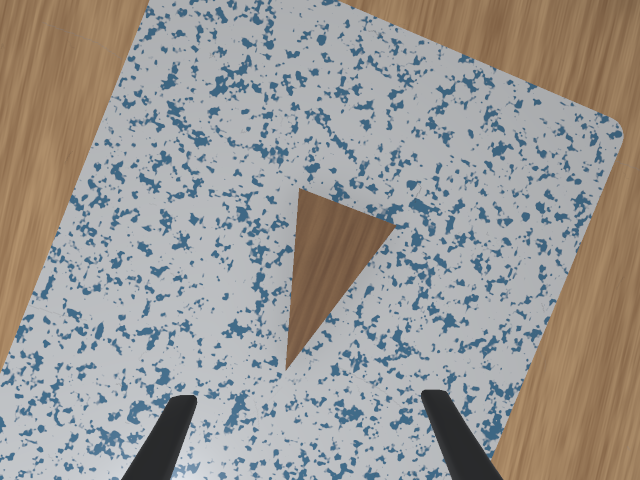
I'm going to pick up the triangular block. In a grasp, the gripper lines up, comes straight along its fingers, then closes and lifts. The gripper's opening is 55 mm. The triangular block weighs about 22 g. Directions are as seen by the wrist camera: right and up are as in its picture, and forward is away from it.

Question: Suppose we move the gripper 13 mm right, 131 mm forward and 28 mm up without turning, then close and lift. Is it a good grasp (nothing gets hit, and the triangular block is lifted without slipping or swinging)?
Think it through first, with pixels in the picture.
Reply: Open fingertips: (288, 260) and (387, 259)
Their height above the table: 6 mm
Way in: clear.
The fingers overlap it by 9 mm from their tips.
Width at the pads: 41 mm
Once gripped, the pads press on it about 20° from head-on.
Weight: about 22 g
Center of mass: (326, 260)
The pads can hold that.
Answer: Yes.

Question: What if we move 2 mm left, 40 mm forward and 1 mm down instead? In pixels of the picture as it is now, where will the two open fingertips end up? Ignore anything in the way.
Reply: (224, 358) and (385, 355)

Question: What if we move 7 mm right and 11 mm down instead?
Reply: (224, 445) and (447, 439)
